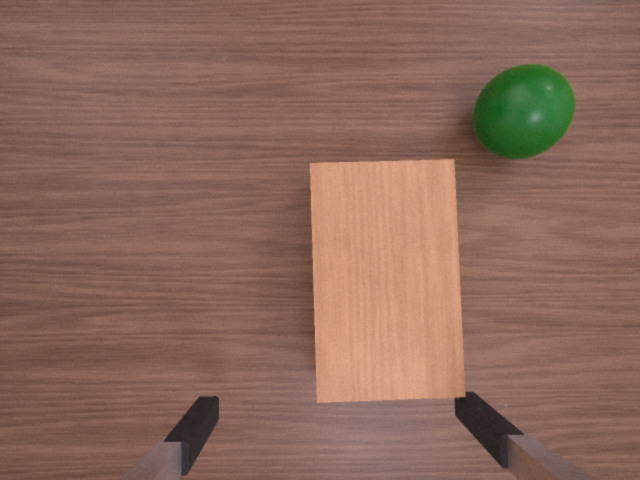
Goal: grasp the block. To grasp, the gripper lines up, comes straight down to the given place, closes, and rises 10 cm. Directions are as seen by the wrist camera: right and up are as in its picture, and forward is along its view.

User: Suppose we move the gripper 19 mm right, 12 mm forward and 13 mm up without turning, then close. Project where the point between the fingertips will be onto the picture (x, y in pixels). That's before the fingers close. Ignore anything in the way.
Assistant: (379, 365)

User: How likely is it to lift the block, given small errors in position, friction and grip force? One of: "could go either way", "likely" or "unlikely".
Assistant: likely

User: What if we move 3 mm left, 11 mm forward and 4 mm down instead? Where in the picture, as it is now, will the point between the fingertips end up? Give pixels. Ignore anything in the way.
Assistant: (328, 404)

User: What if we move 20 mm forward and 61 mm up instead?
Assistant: (335, 256)

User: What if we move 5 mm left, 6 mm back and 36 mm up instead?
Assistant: (326, 322)
